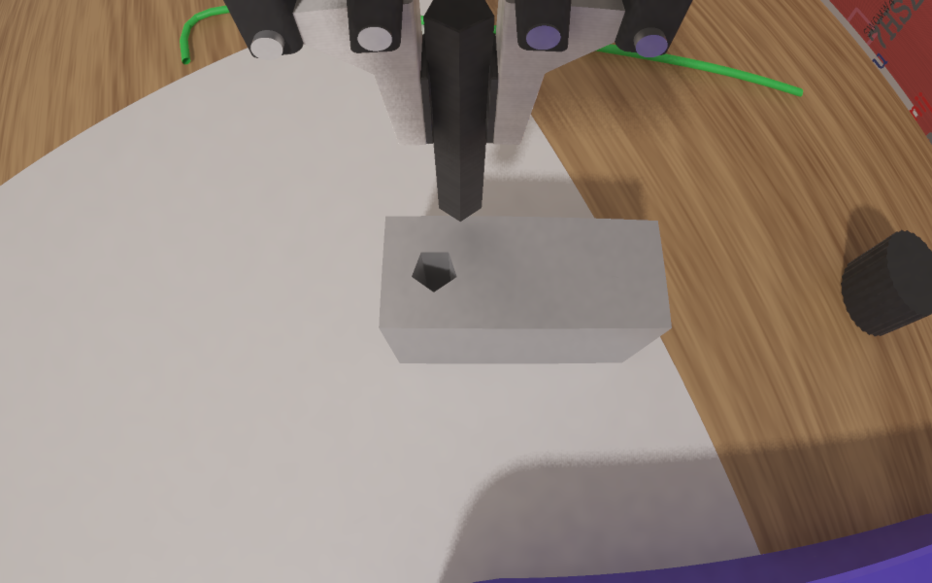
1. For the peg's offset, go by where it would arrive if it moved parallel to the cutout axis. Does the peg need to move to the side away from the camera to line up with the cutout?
No
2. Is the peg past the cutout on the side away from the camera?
Yes
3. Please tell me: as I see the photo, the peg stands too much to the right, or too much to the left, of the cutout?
Too much to the right
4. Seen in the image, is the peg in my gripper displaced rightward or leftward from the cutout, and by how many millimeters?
Rightward, 7.4 mm
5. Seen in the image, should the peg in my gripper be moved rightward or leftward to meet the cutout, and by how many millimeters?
Leftward, 7.4 mm
